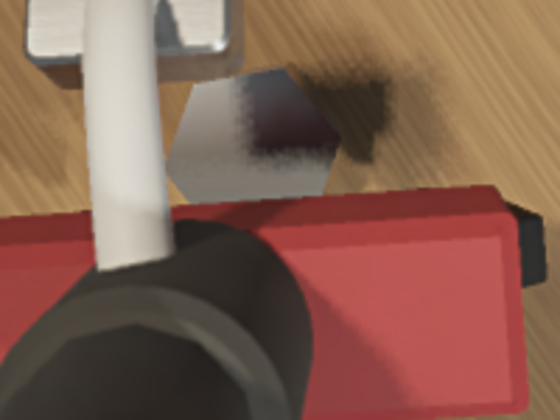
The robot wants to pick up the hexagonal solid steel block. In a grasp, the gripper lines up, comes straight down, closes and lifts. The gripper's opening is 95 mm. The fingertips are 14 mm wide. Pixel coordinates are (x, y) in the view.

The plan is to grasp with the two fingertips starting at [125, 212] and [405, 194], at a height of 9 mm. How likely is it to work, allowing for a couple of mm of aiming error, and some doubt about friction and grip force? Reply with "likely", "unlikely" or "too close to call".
too close to call
